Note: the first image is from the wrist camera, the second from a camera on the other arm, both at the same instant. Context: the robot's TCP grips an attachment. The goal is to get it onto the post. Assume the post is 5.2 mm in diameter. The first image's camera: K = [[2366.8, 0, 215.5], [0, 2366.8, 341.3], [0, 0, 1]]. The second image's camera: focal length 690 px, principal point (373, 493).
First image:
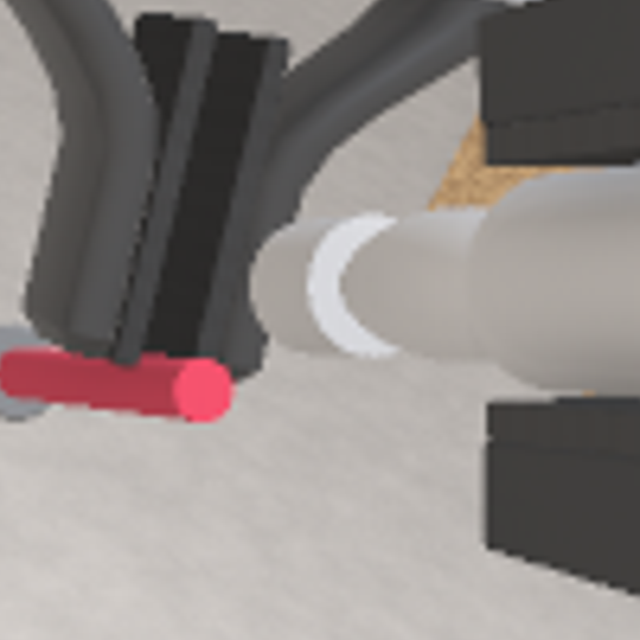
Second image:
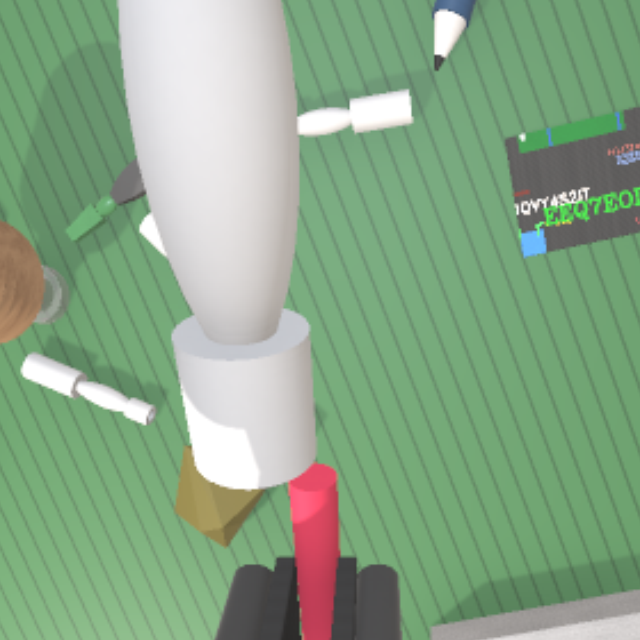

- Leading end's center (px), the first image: (310, 286)
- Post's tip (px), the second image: (312, 477)
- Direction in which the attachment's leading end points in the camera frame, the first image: [-0.36, -0.02, 0.93]
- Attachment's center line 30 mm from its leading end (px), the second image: (207, 52)
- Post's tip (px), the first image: (204, 391)
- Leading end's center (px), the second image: (256, 456)
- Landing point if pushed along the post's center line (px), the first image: (266, 287)

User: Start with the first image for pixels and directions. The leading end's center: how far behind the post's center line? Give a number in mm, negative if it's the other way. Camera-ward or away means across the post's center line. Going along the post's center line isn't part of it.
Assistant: 5

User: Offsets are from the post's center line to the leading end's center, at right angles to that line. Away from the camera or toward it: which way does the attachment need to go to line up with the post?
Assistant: toward
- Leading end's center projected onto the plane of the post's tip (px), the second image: (266, 534)

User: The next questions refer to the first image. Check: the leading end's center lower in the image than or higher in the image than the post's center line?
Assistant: Higher
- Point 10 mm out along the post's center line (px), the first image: (250, 395)
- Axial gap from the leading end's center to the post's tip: 9 mm
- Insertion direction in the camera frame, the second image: [0.00, 0.80, 0.60]
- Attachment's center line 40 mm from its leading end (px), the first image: (563, 282)

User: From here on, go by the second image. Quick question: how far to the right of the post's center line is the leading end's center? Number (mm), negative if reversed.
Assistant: -5
